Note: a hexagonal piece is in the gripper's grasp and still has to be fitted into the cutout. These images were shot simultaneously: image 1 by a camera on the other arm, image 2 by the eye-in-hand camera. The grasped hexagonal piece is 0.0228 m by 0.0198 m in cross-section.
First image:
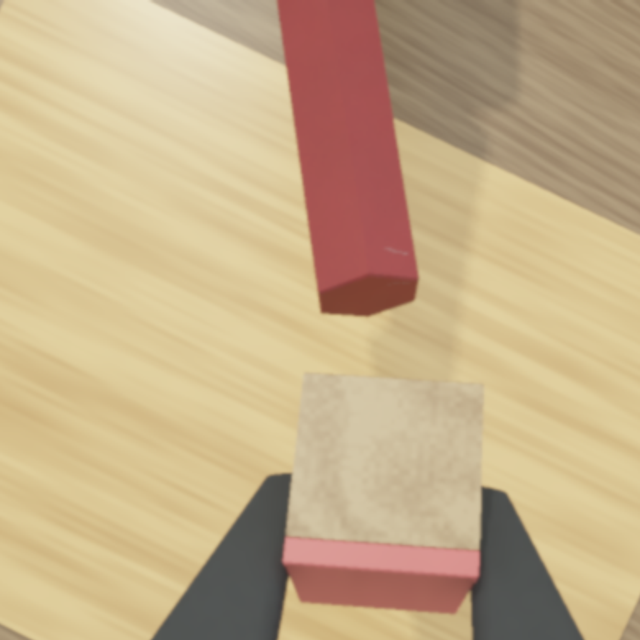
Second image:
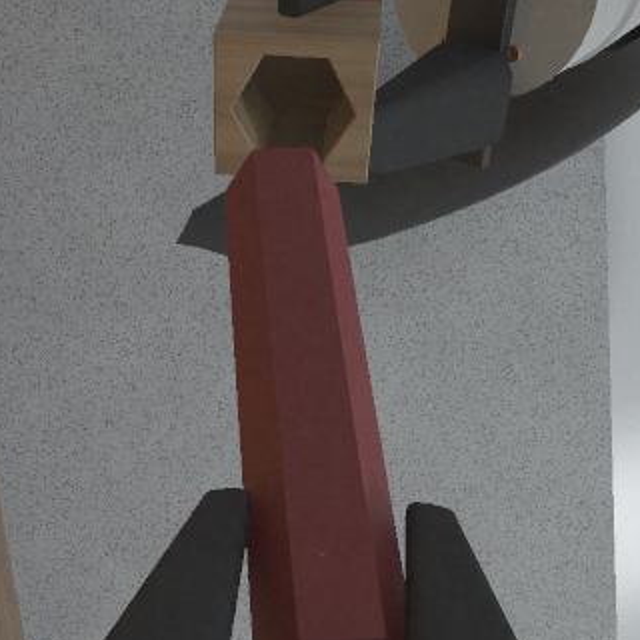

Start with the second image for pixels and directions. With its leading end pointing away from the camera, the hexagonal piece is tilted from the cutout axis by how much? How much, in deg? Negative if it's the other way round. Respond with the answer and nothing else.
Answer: -11
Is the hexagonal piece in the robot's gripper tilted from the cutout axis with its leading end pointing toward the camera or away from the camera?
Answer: Toward
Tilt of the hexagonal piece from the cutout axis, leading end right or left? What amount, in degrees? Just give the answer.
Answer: 11° left
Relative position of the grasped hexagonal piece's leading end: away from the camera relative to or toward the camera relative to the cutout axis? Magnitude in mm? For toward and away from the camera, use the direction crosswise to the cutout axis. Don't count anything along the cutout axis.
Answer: 6.0 mm away
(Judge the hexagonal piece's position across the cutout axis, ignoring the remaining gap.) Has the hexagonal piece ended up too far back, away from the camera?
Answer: Yes
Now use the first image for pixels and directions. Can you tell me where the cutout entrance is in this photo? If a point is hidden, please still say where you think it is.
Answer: (390, 416)
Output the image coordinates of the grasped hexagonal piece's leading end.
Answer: (368, 298)
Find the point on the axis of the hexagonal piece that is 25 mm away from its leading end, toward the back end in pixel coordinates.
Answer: (351, 182)
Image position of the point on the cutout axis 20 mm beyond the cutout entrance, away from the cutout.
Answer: (397, 322)
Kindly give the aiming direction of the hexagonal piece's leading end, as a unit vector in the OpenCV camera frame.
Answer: [0.14, 0.98, -0.17]
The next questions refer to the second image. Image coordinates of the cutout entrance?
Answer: (293, 112)
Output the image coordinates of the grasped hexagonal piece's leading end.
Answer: (281, 189)
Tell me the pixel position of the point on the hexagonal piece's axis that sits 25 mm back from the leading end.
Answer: (290, 273)
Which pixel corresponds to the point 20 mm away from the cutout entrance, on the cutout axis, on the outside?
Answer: (285, 149)
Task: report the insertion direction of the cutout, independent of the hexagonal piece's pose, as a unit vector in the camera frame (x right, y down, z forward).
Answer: [0.11, -0.64, 0.76]
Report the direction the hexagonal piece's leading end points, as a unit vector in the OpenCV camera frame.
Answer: [-0.05, -0.79, 0.60]
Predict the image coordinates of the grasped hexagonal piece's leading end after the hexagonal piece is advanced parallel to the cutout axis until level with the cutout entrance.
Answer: (290, 139)
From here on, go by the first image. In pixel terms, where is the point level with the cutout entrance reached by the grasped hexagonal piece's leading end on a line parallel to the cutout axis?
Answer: (358, 414)
